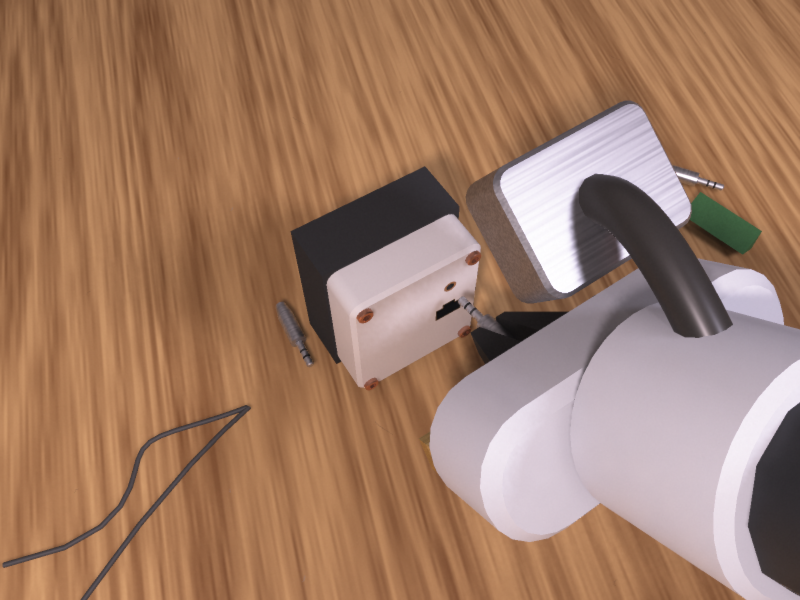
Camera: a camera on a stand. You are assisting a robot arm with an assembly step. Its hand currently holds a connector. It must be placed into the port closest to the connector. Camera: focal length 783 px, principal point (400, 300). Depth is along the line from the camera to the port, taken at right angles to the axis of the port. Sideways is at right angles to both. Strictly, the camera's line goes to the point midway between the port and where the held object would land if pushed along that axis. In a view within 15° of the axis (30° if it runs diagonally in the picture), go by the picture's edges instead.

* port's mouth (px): (450, 286)
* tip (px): (460, 299)
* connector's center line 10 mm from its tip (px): (476, 314)
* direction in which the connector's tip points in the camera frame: [-0.62, -0.63, 0.47]
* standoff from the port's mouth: 7.5 mm
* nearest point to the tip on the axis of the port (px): (460, 299)
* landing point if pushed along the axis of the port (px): (450, 285)
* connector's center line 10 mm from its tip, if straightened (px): (474, 316)
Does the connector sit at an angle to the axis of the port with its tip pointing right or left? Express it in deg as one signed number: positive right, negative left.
-7
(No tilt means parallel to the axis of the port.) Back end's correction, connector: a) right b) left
b
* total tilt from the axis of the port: 7°
